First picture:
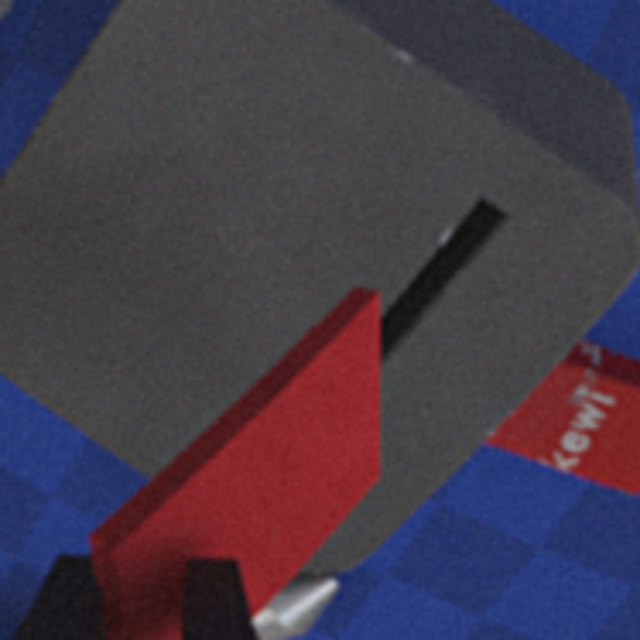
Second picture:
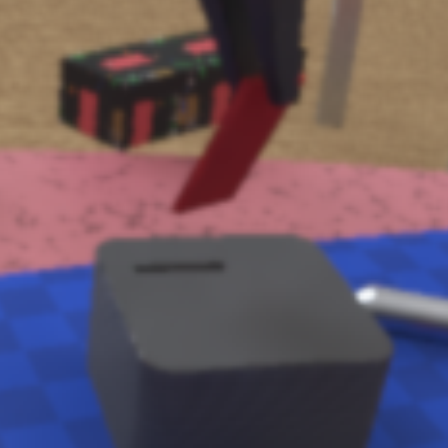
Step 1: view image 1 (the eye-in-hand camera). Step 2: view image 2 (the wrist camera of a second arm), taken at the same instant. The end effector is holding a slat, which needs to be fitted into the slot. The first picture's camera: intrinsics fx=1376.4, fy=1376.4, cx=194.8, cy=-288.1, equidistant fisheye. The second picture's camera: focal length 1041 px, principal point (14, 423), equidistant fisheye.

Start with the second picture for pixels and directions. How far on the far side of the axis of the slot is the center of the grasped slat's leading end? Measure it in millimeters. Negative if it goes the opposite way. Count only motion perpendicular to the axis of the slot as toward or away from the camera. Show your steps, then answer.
The second picture: tip at (202, 204), slot at (181, 267)
The first picture: tip at (369, 385), slot at (426, 287)
Let g be the gap along the axis, d the offset away from the second picture's camera, and s the offset to the right in the second picture
s ≈ 4.3 mm
In the second picture it looks 20.1 mm out along the axis: 0.88 g + 0.48 d = 20.1
In the first picture it looks -3.8 mm across the axis (right is positive): 0.72 d - 0.69 s = -3.8
Solving: g = 23.5 mm, d = -1.2 mm
So: -1.2

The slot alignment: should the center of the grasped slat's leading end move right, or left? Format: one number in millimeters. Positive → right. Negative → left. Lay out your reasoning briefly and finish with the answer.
Tip at (202, 204), slot at (181, 267)
Gap along the axis ≈ 23.5 mm
Pushed straight in, it lands at (194, 270)
Its miss has a component of 13.4 px right
Scale that way ≈ 3.09 px/mm
Offset = 13.4 / 3.09 = 4.3 mm
So: -4.3

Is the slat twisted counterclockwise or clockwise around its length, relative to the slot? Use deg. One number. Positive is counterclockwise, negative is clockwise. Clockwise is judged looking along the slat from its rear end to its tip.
33

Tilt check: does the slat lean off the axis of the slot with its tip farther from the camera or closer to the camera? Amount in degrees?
farther, 7°
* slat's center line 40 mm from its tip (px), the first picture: (173, 588)
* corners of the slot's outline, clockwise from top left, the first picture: (480, 199), (505, 215), (374, 368), (350, 352)
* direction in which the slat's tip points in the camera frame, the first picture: [0.58, -0.18, 0.80]
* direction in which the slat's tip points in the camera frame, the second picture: [-0.34, 0.62, 0.71]
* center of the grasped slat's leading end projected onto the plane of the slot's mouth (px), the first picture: (395, 296)
